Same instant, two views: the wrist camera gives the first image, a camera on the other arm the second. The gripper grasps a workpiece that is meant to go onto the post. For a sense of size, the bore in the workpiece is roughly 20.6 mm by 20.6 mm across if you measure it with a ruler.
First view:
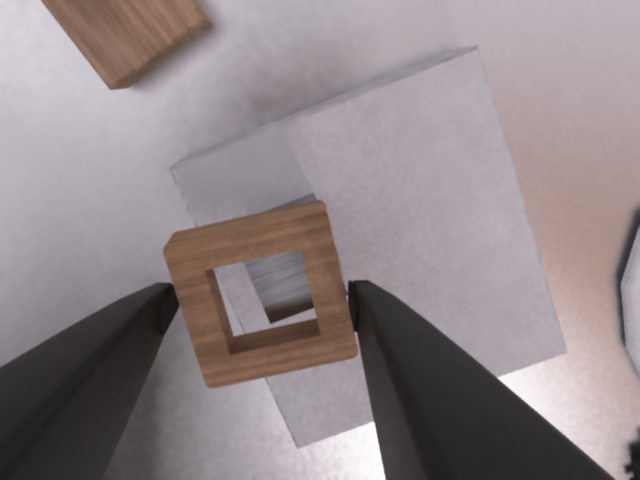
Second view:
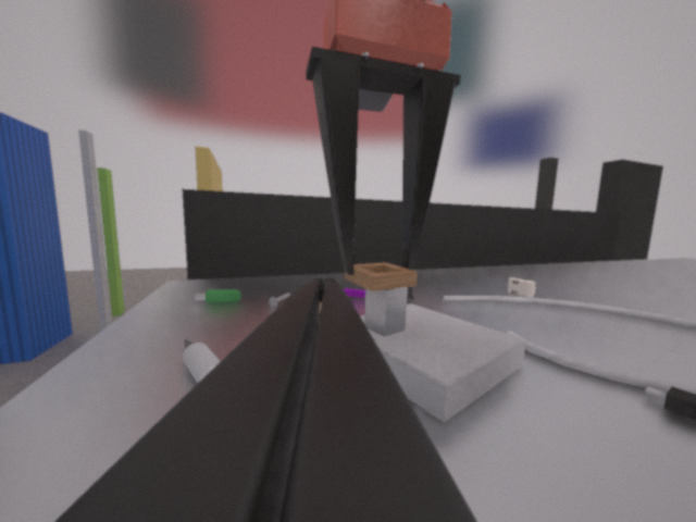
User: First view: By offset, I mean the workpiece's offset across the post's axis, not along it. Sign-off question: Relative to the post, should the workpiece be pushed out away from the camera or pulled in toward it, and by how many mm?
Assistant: In toward the camera, 2.8 mm
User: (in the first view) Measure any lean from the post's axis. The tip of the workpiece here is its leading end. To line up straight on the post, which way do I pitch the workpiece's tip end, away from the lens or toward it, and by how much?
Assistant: Away from the lens, 2°
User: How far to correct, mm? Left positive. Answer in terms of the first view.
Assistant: -6.3 mm
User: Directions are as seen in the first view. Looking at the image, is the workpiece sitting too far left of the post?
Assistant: Yes
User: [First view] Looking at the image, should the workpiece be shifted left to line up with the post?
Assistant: No
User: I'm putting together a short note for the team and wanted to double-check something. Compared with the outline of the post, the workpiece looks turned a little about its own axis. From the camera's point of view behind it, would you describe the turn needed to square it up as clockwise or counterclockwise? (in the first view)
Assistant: Counterclockwise
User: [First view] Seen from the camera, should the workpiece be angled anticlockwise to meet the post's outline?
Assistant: Yes
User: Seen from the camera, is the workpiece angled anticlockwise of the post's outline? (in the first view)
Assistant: No
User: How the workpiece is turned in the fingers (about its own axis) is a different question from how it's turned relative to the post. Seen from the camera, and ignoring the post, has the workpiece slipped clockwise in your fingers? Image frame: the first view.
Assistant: No
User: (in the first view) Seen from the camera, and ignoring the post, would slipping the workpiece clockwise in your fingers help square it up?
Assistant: Yes
